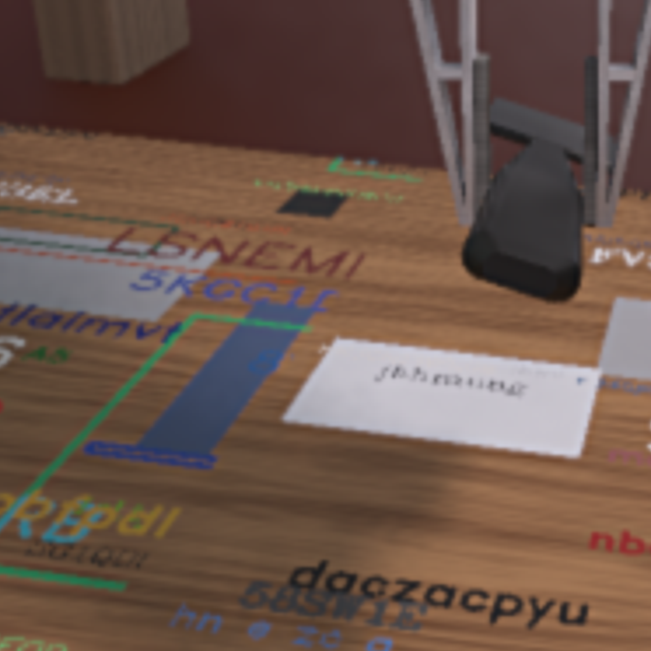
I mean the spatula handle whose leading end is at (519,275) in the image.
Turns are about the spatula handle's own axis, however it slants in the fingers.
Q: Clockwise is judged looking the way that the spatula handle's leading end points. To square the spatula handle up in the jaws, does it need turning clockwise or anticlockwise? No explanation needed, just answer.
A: clockwise
